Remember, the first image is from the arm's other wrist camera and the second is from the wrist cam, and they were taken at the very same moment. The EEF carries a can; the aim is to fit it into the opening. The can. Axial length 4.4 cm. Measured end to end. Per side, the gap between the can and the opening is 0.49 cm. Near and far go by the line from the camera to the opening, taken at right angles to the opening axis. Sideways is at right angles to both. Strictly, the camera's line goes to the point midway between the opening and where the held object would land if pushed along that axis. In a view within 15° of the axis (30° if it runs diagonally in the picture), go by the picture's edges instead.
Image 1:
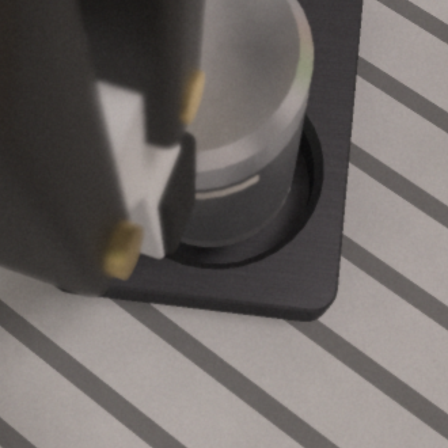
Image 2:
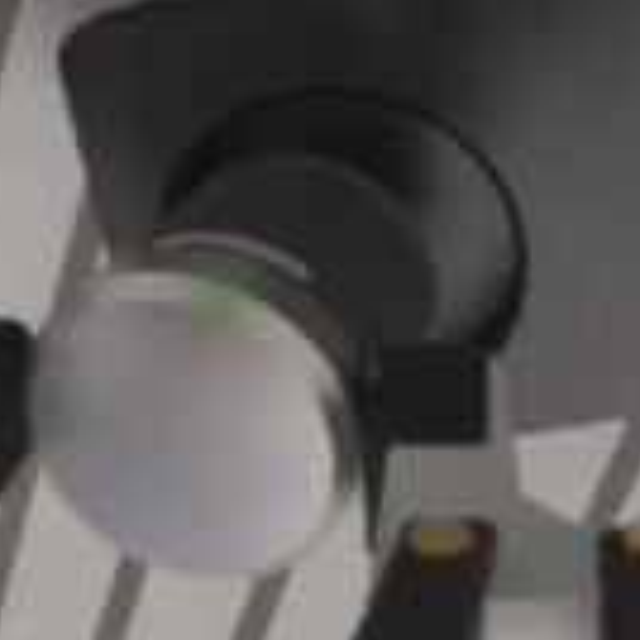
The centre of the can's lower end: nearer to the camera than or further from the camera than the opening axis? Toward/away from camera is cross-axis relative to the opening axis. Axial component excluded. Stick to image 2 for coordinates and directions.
further
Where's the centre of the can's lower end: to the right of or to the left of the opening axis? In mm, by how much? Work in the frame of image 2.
3.0 mm left
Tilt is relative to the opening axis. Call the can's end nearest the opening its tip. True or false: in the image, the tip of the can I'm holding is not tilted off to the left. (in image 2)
True
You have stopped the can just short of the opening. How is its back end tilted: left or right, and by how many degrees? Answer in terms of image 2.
Left, 5°
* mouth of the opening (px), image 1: (216, 166)
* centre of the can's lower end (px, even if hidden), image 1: (212, 172)
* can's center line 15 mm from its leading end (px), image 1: (207, 141)
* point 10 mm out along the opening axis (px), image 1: (216, 144)
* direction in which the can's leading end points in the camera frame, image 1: [0.09, 0.14, 0.99]
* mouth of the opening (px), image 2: (338, 264)
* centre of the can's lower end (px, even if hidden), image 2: (305, 278)
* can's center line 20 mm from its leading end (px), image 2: (255, 342)
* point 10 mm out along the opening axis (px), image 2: (323, 296)
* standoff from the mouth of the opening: 4.1 mm
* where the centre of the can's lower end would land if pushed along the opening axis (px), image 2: (311, 265)
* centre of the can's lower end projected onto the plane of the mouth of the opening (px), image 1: (212, 180)
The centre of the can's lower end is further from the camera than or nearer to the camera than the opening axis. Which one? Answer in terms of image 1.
nearer
